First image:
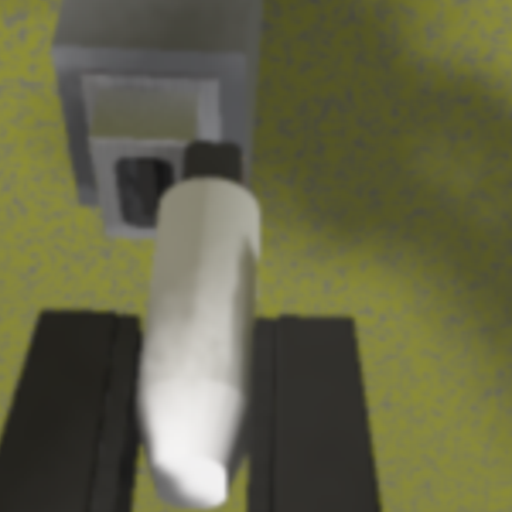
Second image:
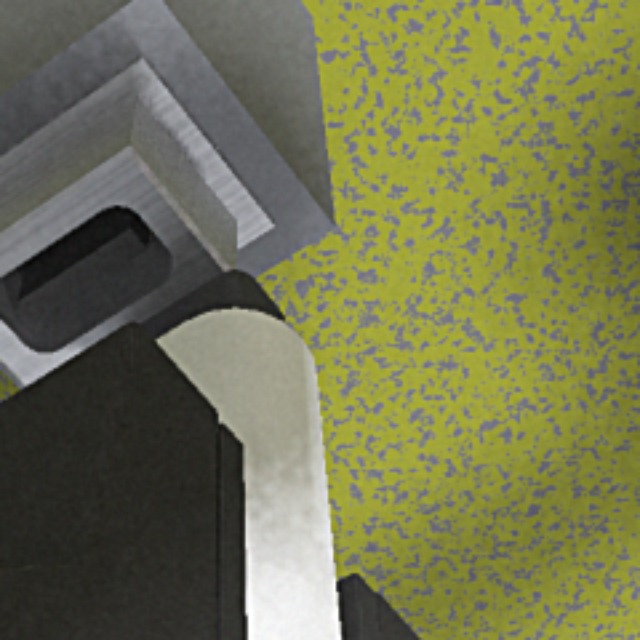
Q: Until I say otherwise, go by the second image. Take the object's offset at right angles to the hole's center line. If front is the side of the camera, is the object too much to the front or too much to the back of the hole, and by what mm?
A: Too much to the back, 3.4 mm.
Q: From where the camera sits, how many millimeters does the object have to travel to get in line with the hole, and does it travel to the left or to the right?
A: 8.4 mm, to the left
